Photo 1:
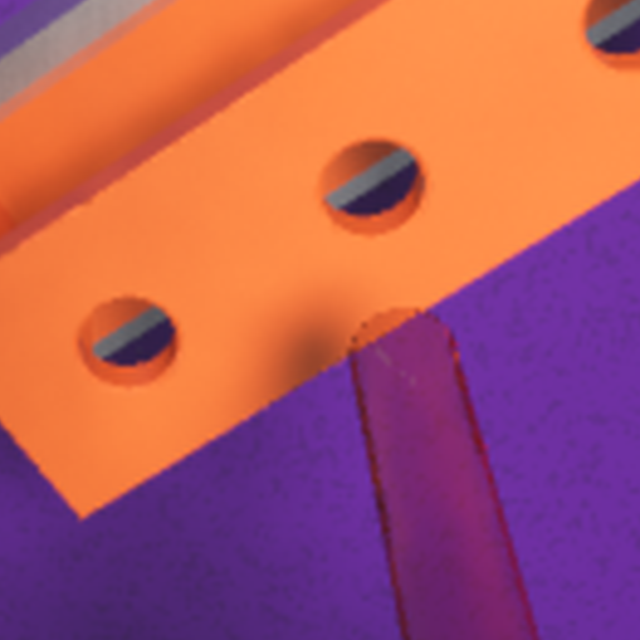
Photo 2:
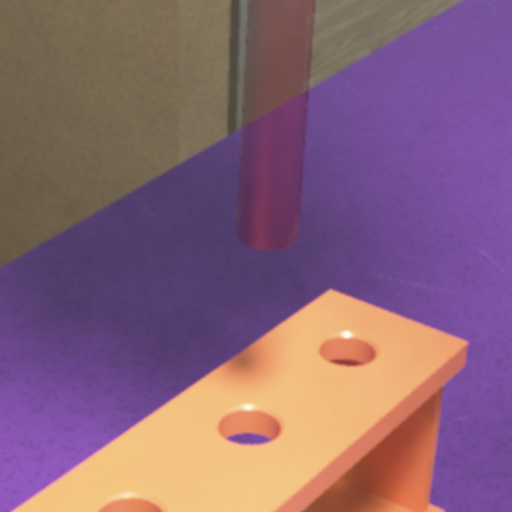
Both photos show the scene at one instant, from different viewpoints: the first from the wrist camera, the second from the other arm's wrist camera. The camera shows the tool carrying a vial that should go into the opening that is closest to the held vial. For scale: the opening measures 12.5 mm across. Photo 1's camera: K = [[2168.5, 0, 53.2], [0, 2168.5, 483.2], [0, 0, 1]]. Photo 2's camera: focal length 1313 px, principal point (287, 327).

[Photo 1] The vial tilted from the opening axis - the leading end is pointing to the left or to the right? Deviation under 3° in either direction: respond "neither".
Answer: neither

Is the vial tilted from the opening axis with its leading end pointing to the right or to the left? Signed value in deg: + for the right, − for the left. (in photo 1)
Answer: 1

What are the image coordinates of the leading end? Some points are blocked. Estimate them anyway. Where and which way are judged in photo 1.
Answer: (401, 350)

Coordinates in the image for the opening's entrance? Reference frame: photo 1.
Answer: (373, 191)

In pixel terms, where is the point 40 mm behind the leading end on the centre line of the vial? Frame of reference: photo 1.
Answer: (451, 561)

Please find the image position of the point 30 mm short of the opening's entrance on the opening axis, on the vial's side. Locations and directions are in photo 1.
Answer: (407, 300)

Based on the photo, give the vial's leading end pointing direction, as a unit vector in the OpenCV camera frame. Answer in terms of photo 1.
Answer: [0.02, -0.52, 0.85]

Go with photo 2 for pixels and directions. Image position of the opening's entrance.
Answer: (249, 424)

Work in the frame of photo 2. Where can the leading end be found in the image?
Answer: (266, 238)

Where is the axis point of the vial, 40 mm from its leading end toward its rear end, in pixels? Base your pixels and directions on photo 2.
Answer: (280, 23)

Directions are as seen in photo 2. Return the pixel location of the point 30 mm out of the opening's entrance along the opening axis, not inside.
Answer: (254, 293)

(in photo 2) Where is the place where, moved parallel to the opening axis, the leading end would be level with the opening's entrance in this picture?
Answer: (258, 421)

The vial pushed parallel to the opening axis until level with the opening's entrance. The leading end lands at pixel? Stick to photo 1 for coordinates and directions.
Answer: (356, 195)

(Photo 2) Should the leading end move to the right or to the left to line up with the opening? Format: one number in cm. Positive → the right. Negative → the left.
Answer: -0.18

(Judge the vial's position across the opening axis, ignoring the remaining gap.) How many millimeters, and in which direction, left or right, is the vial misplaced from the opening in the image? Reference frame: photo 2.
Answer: 1.8 mm, right
